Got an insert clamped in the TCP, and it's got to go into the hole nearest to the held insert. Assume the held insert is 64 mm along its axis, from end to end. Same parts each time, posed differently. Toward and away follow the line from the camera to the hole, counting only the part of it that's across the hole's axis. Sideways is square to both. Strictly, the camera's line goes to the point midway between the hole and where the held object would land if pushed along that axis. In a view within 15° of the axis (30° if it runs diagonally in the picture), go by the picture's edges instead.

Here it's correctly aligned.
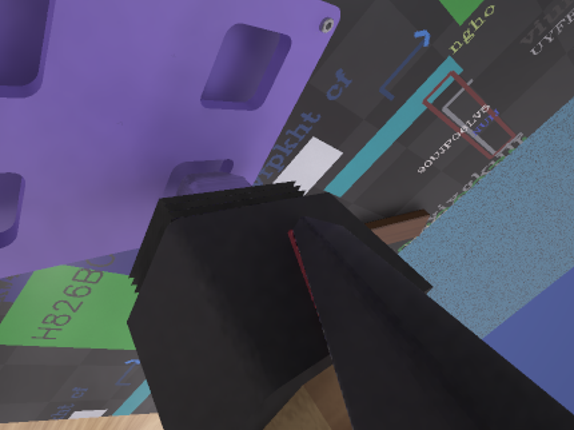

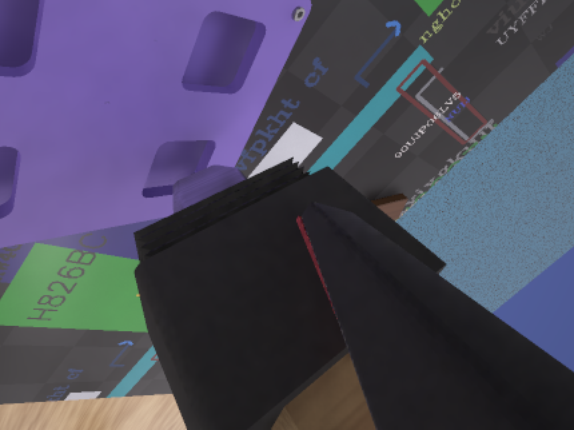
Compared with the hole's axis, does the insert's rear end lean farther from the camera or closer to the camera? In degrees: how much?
0.0°
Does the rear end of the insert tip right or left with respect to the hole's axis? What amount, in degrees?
0.0°
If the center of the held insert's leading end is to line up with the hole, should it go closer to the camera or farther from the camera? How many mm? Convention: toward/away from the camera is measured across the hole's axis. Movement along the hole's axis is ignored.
1.8 mm farther

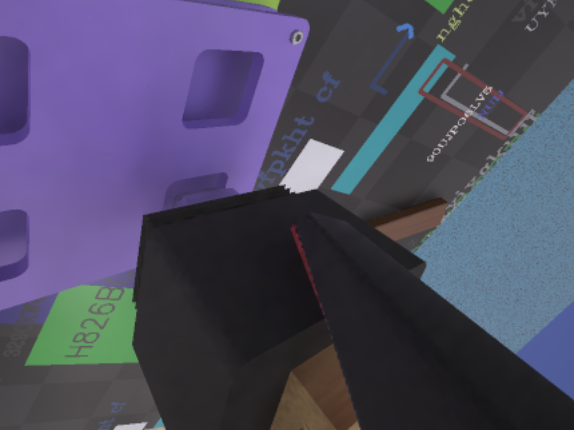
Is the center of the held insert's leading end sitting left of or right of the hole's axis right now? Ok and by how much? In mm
1.6 mm left
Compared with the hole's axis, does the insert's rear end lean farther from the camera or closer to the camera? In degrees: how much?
5.6° closer
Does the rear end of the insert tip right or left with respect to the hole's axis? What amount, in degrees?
4.0° right
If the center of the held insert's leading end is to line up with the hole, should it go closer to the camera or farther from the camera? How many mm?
1.2 mm farther

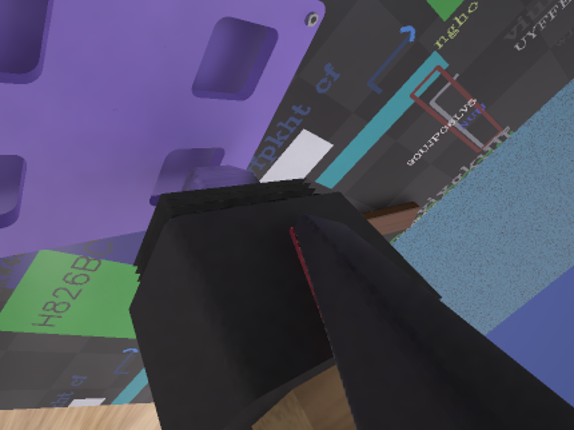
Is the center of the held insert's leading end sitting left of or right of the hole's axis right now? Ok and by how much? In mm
2.9 mm right
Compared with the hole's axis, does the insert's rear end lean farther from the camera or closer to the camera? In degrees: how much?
0.4° farther
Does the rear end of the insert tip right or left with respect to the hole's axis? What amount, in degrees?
4.8° left
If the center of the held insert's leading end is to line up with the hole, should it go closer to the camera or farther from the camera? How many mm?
1.7 mm farther

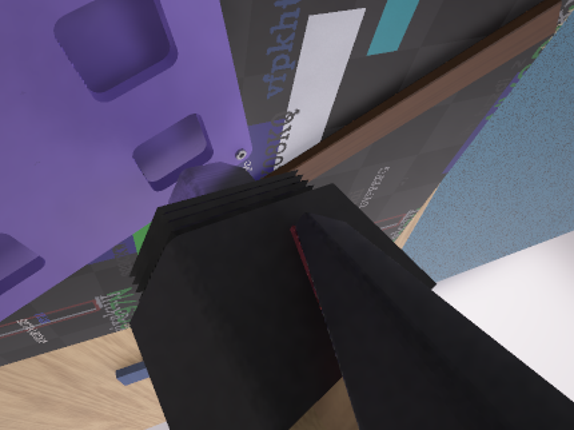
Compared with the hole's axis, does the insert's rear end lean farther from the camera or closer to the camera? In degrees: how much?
7.0° farther
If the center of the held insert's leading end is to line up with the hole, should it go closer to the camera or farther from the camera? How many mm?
5.6 mm closer

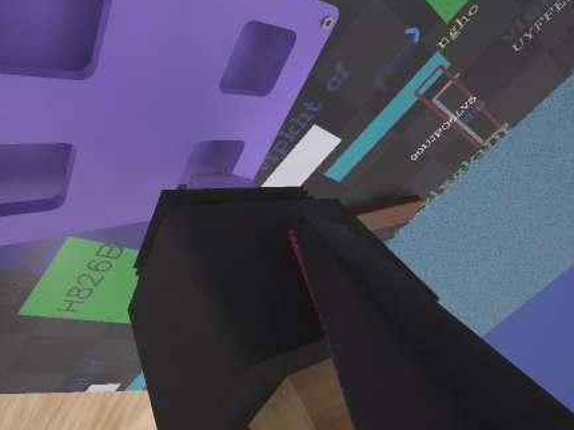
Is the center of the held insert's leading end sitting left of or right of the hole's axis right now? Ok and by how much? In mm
7.1 mm left
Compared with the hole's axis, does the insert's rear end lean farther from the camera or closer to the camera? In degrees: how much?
5.3° closer
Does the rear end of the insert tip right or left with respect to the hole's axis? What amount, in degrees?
3.5° left
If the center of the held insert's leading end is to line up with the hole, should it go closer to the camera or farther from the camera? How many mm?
6.8 mm farther

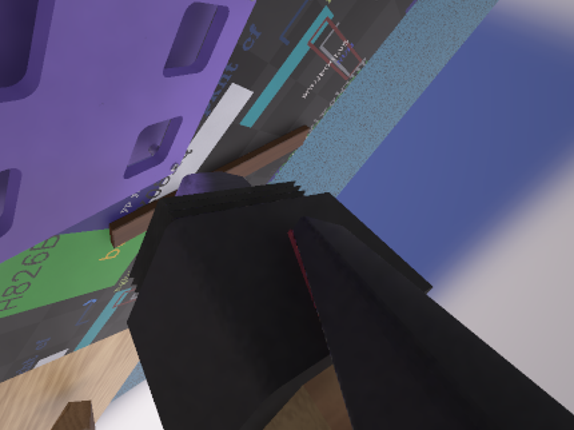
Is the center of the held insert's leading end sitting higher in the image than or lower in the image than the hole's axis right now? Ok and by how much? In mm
2.1 mm lower
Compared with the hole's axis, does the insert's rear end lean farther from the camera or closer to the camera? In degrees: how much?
19.8° closer
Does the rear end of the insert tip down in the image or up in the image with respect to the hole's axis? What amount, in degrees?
11.4° down
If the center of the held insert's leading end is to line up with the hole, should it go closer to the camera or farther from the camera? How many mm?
5.5 mm farther

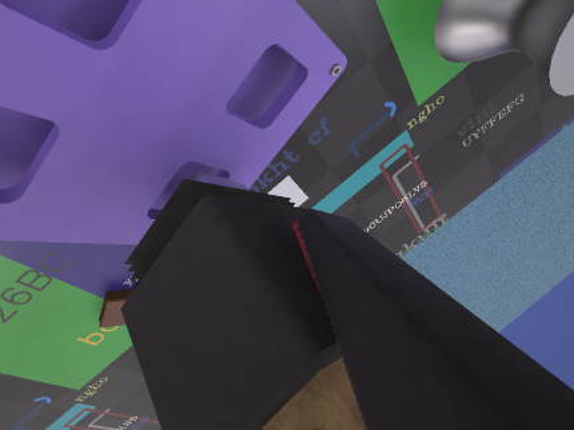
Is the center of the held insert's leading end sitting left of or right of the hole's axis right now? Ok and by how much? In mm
1.6 mm right
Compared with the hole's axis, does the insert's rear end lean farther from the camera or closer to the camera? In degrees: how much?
0.2° closer
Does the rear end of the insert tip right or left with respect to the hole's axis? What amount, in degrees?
0.0°
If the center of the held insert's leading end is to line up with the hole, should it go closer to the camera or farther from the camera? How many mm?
2.3 mm farther
